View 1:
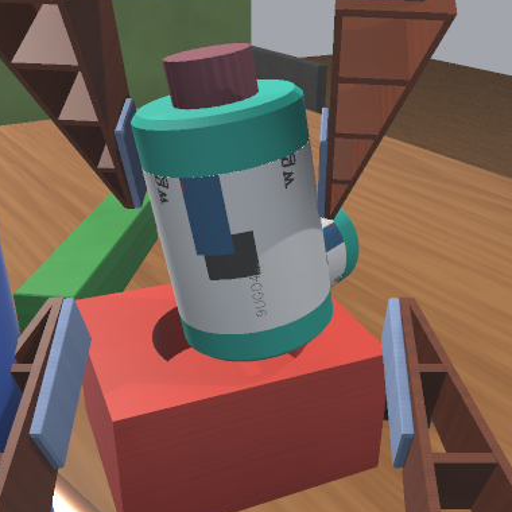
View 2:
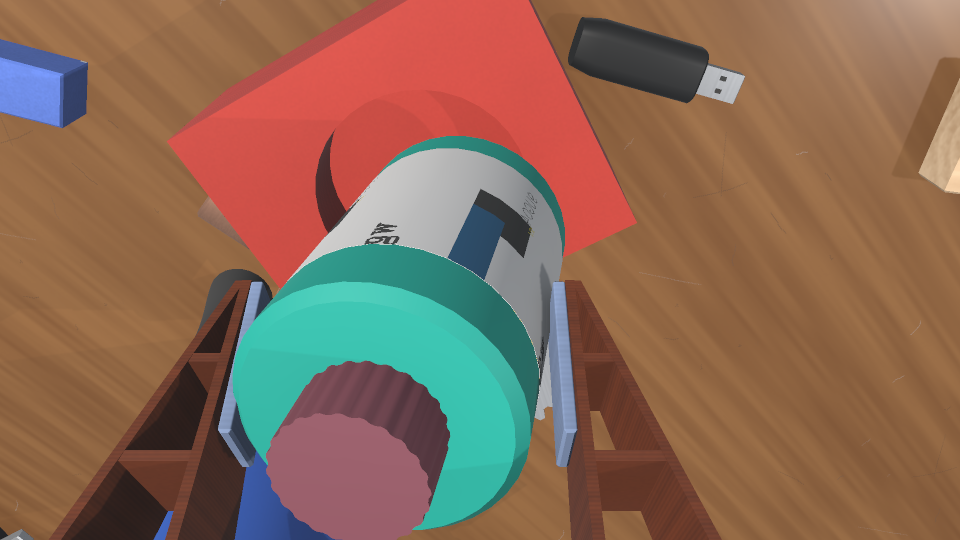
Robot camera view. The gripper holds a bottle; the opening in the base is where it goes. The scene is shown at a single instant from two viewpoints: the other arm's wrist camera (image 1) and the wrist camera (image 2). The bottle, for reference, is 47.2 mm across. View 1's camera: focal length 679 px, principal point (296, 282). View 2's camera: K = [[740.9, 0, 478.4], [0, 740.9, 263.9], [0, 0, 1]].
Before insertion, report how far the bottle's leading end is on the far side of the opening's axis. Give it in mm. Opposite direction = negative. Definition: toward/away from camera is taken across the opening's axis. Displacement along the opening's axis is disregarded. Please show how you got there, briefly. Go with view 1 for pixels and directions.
View 1: leading end at (260, 323), opening at (231, 331)
View 2: leading end at (464, 230), opening at (423, 196)
Let g be the gap along the axis, d the offset away from view 1's camera, and s the offset to the right in view 1
s ≈ 9.3 mm
In view 1 it looks 2.4 mm out along the axis: 0.85 g + 0.53 d - 0.01 s = 2.4
In view 2 it looks 6.2 mm out along the axis: 0.39 g - 0.87 d - 0.29 s = 6.2
Solving: g = 7.3 mm, d = -7.0 mm
Final answer: -7.0
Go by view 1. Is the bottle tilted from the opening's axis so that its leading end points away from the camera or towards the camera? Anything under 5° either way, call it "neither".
neither
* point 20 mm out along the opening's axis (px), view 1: (230, 277)
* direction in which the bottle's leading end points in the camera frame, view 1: [0.15, 0.88, 0.44]
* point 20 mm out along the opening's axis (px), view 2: (416, 232)
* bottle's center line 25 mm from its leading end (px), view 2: (441, 281)
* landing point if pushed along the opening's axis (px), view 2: (465, 217)
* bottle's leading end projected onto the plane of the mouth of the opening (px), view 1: (260, 342)
